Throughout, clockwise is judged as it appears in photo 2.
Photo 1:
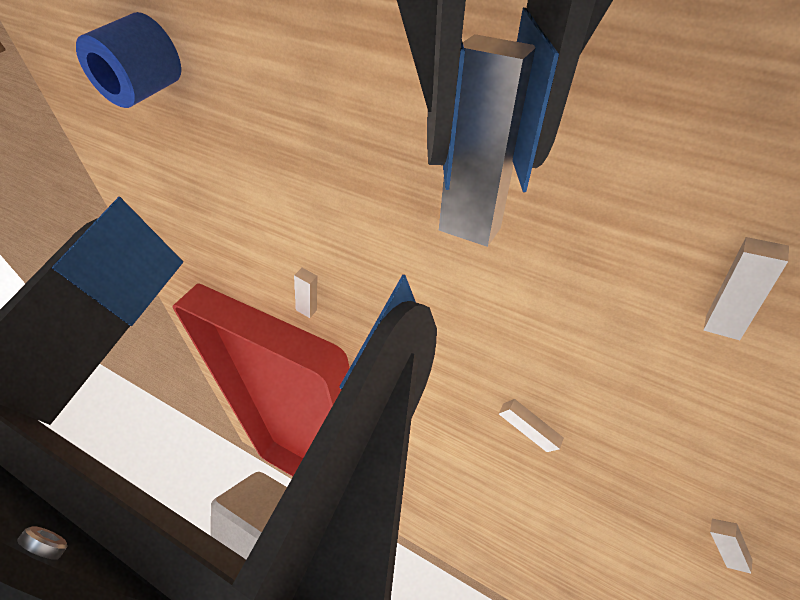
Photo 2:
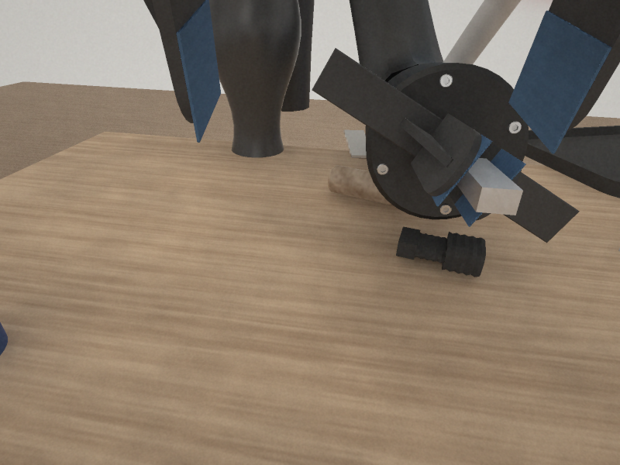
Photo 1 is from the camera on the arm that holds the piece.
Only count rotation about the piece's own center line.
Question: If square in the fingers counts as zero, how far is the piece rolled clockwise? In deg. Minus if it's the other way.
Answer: -28
